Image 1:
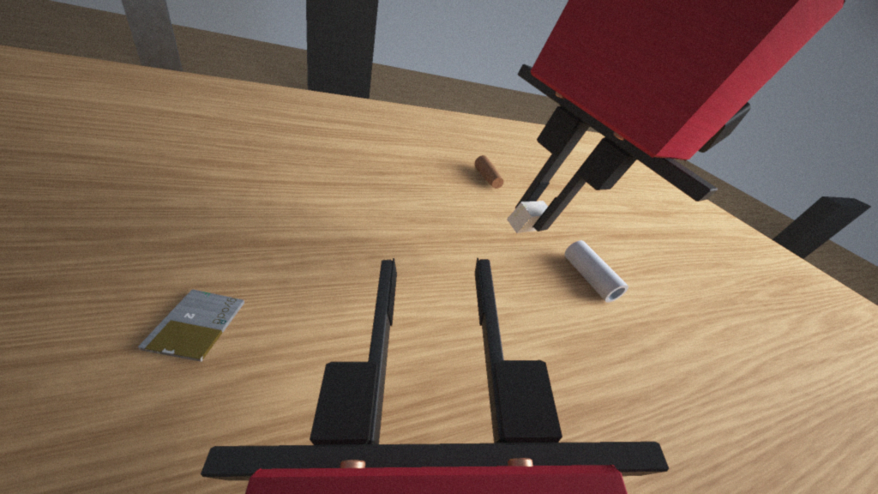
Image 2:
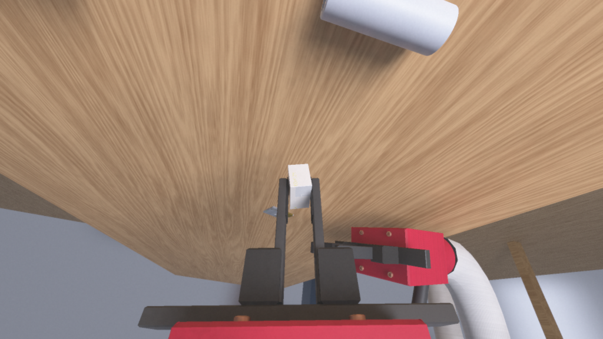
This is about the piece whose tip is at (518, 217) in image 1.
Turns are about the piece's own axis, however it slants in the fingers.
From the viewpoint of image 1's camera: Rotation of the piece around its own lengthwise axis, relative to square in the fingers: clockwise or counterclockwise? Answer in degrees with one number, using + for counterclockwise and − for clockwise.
-6
